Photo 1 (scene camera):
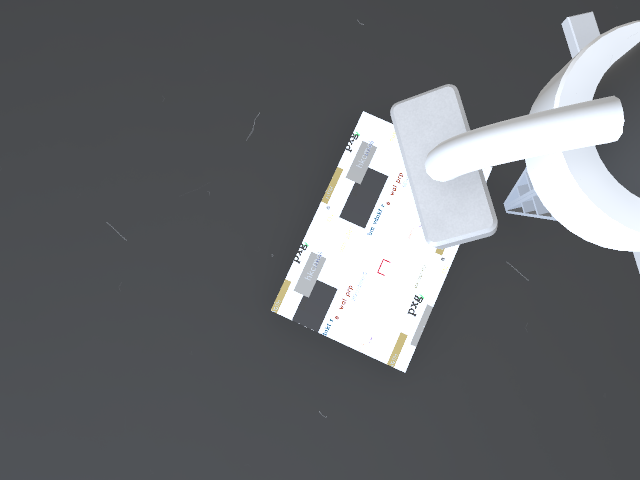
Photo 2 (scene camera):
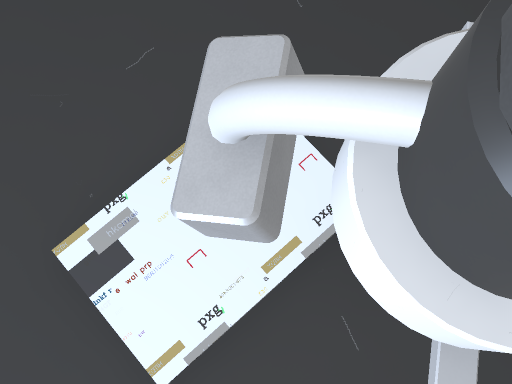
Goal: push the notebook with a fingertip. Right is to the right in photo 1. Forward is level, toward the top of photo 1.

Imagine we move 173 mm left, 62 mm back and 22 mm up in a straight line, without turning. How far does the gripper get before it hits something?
About 22 mm
